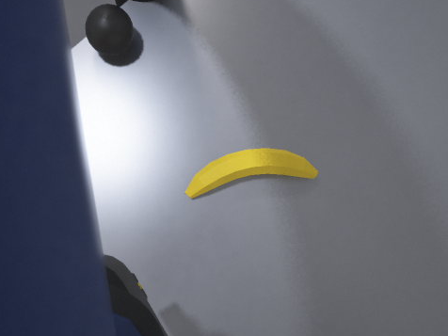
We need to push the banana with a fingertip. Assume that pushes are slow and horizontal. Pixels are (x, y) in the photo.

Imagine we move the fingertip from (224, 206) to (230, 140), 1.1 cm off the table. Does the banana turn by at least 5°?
Yes.
